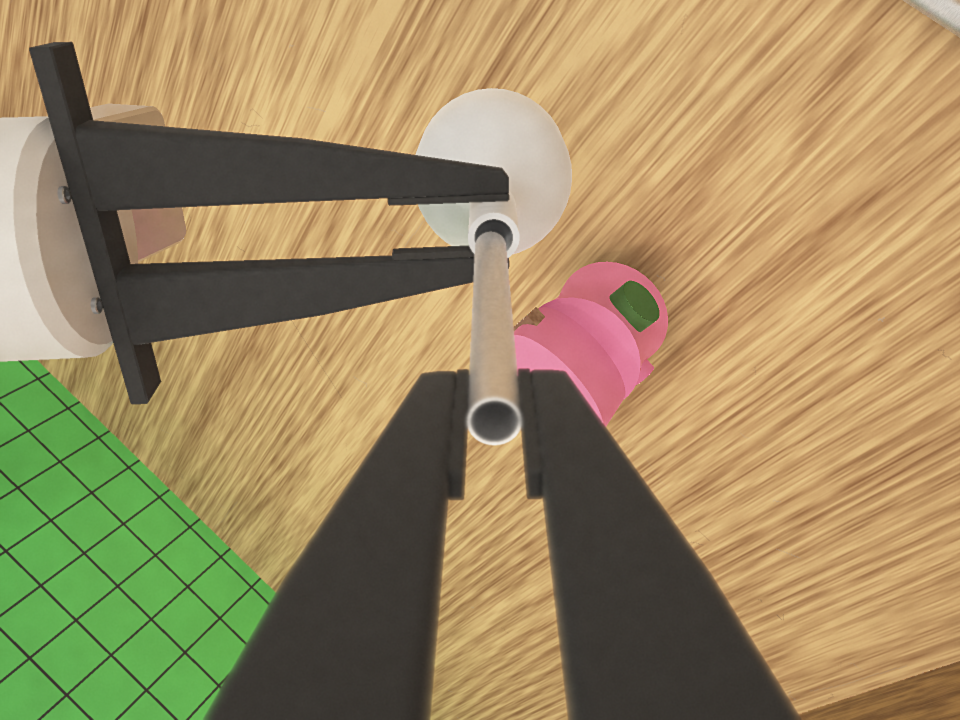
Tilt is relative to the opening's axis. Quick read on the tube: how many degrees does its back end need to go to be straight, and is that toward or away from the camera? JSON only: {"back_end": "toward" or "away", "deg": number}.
{"back_end": "away", "deg": 3}
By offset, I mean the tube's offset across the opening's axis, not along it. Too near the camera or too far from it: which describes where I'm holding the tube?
Too far from it.
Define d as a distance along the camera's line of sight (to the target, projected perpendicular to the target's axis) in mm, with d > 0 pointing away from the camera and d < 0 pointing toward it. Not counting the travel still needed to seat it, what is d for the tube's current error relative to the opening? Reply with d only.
2.2
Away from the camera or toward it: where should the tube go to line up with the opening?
Toward it
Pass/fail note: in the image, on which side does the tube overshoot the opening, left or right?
Left
